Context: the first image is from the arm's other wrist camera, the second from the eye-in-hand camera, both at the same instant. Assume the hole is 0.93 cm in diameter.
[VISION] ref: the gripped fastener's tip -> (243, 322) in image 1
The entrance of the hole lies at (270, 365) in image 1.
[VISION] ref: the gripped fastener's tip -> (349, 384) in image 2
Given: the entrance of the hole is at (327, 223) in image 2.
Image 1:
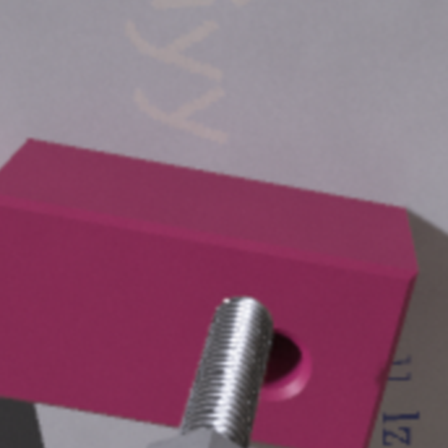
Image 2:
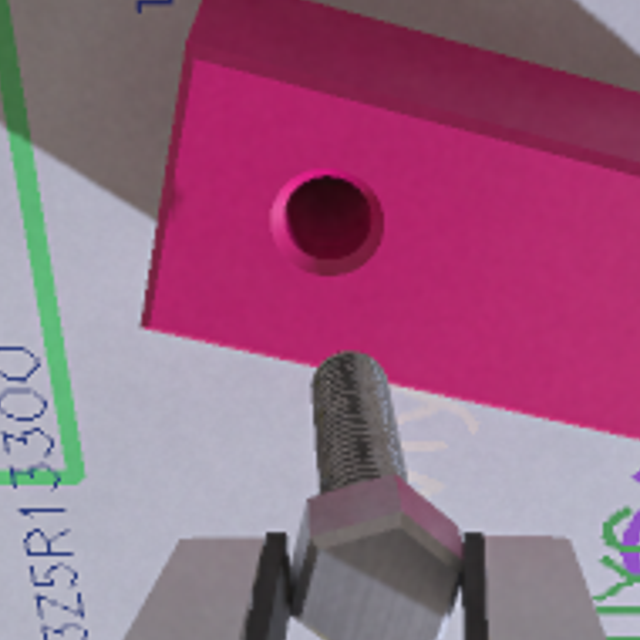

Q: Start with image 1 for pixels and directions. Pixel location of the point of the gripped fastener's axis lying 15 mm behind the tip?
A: (227, 387)
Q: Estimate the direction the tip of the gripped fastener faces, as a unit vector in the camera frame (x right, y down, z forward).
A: [0.14, -0.63, 0.76]
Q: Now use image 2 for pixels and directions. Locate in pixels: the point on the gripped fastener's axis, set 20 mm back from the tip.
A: (362, 477)
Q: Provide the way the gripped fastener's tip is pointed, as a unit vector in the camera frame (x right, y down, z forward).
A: [-0.10, -0.53, 0.84]
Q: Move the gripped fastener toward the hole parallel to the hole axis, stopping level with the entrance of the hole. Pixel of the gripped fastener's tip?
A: (350, 330)
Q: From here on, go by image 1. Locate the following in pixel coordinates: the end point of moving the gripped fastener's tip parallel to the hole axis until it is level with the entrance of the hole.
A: (249, 286)
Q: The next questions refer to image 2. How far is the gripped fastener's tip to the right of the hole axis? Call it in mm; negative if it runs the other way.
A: 3
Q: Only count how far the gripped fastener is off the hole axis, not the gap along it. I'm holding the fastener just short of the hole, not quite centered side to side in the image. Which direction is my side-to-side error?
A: Rightward.
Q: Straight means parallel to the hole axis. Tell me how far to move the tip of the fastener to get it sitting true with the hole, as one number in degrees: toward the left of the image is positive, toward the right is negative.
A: -4°
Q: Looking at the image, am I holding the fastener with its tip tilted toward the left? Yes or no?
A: Yes
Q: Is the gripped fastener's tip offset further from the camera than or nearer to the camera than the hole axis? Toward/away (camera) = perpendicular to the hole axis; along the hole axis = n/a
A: Further
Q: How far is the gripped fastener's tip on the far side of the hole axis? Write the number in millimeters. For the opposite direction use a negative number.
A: 12
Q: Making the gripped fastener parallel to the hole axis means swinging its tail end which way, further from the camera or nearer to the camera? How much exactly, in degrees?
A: 6° further
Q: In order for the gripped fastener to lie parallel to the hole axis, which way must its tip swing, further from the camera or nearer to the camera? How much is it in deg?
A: 6° nearer
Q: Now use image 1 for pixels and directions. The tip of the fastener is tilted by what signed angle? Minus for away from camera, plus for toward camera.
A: +6°
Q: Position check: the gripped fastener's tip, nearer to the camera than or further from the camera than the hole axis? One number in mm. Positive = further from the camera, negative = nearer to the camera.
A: -12
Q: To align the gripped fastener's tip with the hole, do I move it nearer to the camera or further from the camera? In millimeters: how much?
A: 12 mm further
